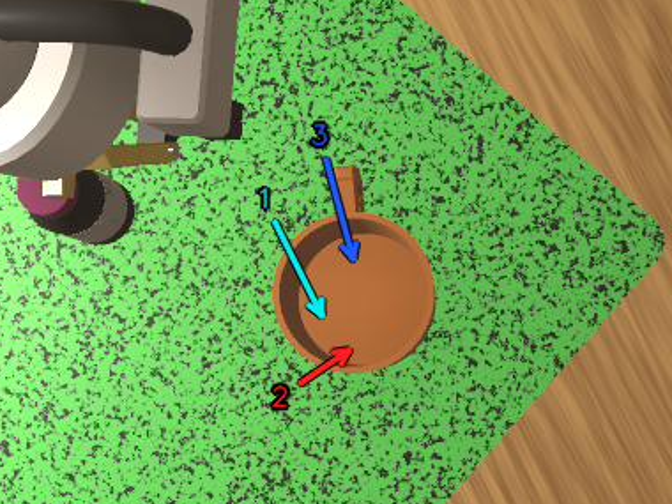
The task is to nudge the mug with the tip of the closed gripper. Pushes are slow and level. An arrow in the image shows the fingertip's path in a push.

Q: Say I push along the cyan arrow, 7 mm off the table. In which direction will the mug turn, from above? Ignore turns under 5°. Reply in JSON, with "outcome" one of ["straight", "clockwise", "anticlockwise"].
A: {"outcome": "anticlockwise"}
